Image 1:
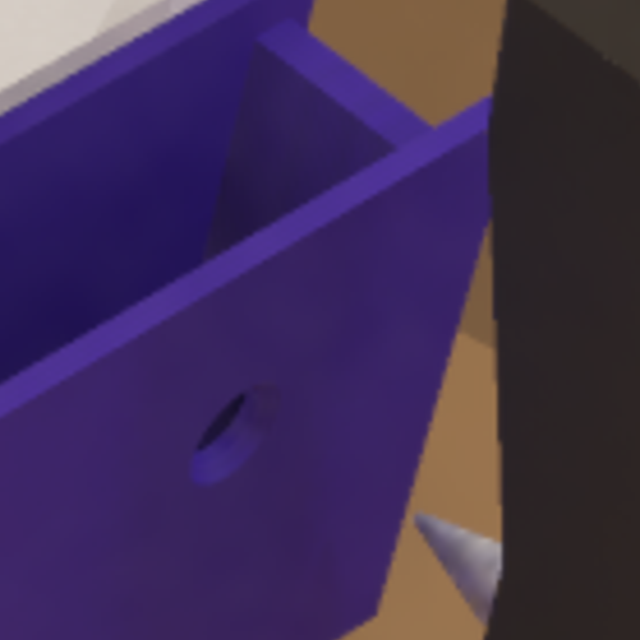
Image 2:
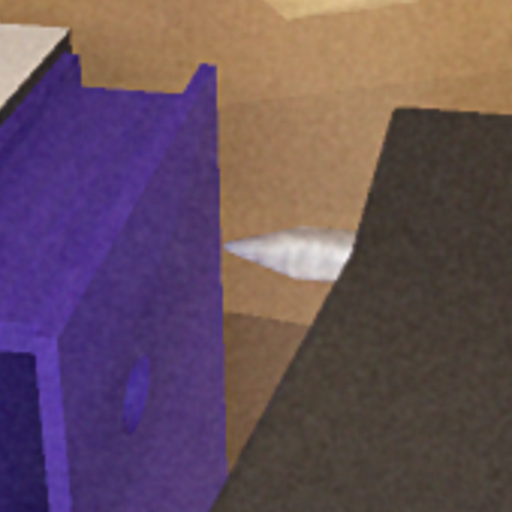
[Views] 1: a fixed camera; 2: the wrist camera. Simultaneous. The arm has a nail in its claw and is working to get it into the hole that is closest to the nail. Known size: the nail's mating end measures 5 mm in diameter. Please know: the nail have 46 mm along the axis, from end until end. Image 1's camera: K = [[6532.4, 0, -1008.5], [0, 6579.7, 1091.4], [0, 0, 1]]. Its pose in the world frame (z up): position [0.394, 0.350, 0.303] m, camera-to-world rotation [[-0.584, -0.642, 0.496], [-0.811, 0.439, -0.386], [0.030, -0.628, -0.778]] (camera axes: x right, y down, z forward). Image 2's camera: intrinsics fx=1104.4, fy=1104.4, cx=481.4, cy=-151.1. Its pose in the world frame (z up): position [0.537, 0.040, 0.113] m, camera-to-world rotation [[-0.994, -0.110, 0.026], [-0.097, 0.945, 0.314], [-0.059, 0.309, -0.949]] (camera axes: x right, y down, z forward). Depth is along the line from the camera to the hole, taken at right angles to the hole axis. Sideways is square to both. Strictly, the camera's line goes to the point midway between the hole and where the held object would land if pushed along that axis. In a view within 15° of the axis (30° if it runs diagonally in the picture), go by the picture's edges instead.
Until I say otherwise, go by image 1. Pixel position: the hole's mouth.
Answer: [235, 434]
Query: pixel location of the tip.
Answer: [416, 517]
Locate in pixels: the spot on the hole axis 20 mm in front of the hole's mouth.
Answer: [483, 636]
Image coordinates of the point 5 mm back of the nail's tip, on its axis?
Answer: [477, 566]
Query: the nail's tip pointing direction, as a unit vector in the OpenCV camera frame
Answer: [-0.62, -0.62, 0.48]
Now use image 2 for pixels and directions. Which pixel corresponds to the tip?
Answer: [225, 246]
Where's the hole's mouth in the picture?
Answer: [136, 393]
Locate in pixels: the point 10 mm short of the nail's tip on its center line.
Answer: [324, 254]
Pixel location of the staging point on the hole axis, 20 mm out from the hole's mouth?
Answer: [343, 412]
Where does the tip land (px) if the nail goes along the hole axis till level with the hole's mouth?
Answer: [161, 240]
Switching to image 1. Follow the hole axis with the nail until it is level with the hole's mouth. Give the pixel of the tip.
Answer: [339, 454]
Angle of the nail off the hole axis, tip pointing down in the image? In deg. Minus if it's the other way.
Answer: 0
